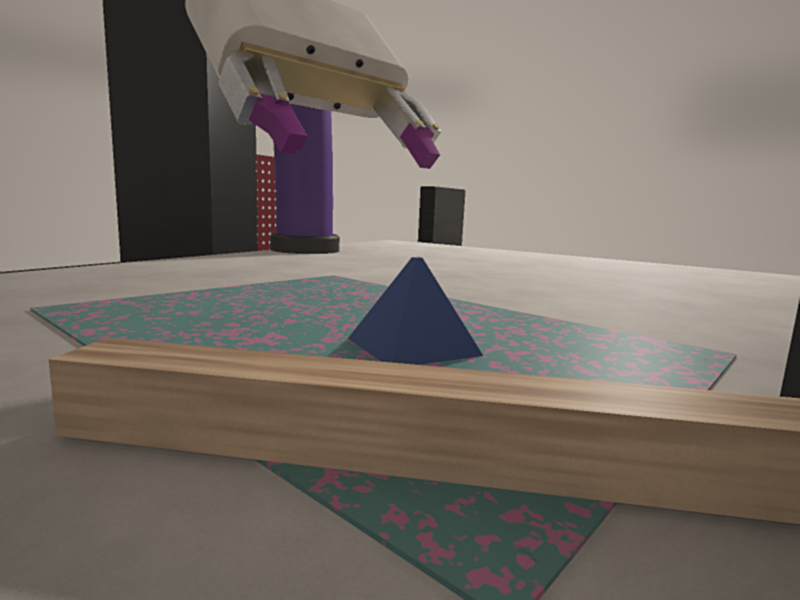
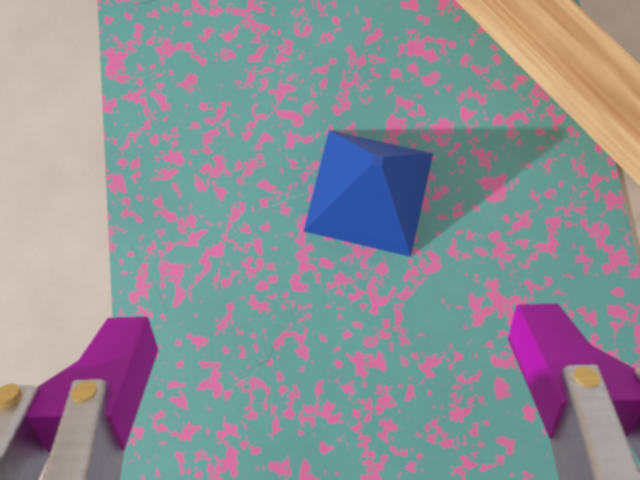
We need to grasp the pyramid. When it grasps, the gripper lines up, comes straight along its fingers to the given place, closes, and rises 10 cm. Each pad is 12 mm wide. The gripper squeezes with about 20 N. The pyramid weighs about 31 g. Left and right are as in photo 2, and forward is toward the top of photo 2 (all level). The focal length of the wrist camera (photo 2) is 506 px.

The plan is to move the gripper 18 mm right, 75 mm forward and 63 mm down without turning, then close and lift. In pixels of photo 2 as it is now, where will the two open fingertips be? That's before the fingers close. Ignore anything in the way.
(268, 132) and (489, 124)

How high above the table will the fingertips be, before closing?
29 mm

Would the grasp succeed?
No.

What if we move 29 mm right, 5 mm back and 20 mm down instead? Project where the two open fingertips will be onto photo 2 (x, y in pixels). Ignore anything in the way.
(280, 350) and (592, 340)

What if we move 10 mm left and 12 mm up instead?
(89, 335) and (486, 322)

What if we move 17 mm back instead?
(149, 408) and (516, 397)

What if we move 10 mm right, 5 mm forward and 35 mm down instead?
(226, 317) and (503, 308)

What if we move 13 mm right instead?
(206, 334) and (565, 323)

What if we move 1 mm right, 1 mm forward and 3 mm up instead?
(155, 332) and (522, 320)
